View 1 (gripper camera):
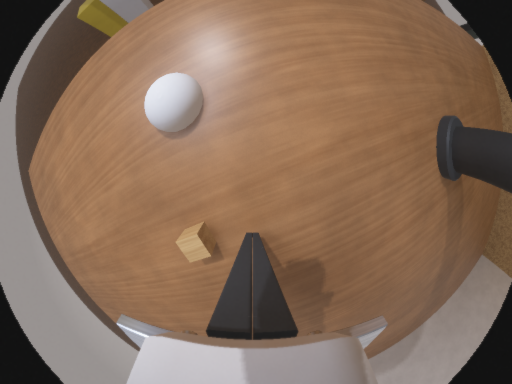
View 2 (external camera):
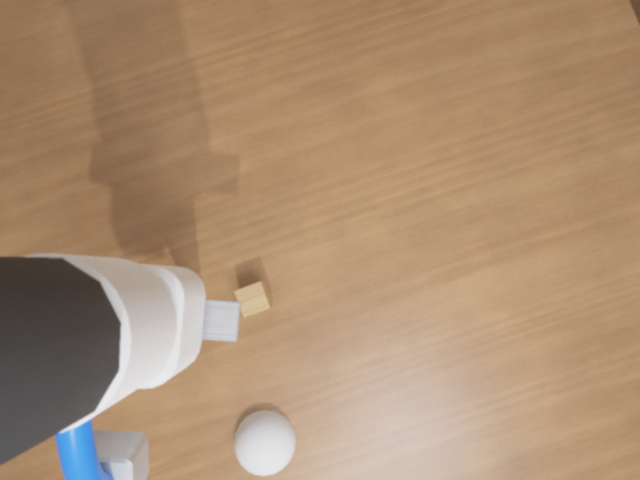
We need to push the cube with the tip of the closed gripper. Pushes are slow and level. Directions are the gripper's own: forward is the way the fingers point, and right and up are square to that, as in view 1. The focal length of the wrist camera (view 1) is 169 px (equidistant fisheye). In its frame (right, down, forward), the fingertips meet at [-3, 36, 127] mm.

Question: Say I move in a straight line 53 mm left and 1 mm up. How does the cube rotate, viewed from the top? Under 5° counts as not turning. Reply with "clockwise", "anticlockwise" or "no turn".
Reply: anticlockwise

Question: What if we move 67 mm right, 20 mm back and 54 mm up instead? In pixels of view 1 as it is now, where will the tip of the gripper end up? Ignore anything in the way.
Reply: [357, 176]

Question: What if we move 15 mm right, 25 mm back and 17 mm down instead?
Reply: [273, 275]

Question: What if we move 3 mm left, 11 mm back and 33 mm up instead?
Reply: [248, 202]
